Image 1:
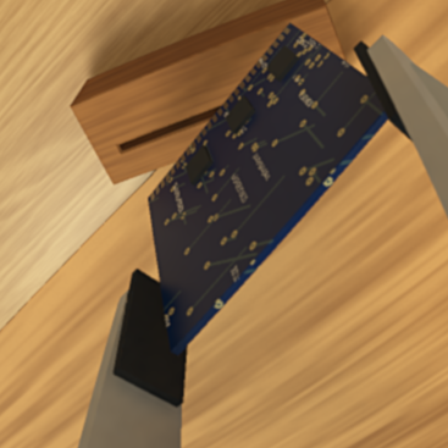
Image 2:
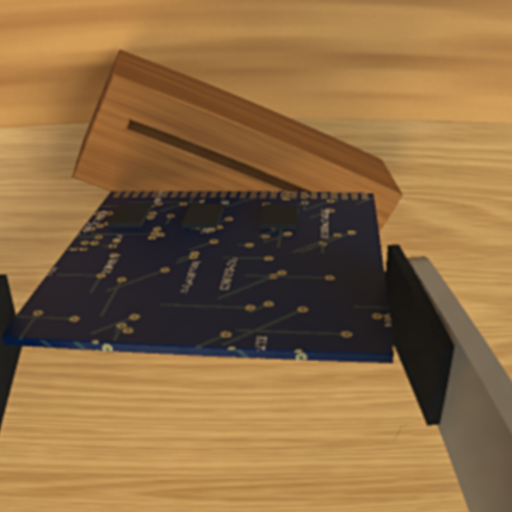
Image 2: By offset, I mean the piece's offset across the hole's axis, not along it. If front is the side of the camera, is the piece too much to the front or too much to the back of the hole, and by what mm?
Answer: Too much to the back, 0.9 mm.
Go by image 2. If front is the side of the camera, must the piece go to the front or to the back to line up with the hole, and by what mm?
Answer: To the front, 0.9 mm.
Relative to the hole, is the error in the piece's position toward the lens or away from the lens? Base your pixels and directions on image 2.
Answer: Away from the lens
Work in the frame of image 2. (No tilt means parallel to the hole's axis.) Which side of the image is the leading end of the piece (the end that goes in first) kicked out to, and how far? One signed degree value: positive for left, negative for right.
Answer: -9.9°
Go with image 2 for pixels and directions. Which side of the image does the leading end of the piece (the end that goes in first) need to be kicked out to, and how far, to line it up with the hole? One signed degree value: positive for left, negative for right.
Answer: 9.9°
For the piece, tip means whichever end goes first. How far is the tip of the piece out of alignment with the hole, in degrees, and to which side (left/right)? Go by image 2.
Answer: 9.9 degrees, right
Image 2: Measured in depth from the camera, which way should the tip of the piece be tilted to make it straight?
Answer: Toward the camera
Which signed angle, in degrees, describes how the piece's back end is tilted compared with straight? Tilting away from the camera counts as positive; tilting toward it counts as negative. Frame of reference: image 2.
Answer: -7.6°
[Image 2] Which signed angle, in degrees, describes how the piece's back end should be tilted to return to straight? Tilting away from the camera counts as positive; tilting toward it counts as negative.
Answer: +7.6°
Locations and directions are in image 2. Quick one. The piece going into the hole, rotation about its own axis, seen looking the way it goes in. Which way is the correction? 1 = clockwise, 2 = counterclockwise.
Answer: 1
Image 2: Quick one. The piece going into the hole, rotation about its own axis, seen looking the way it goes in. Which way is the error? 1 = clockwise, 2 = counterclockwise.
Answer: 2
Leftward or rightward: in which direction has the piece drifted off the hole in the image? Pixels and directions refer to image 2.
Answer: Leftward
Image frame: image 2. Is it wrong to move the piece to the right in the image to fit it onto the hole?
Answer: No
